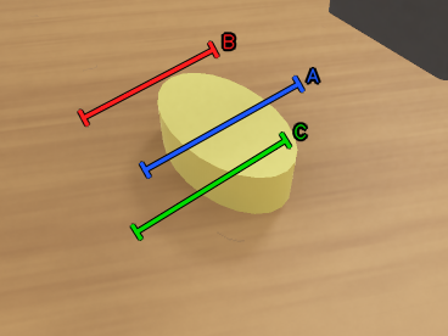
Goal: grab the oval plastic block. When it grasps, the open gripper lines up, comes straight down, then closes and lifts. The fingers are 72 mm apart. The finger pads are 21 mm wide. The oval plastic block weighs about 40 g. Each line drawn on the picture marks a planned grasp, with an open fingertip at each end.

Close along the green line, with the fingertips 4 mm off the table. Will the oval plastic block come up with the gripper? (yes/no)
yes
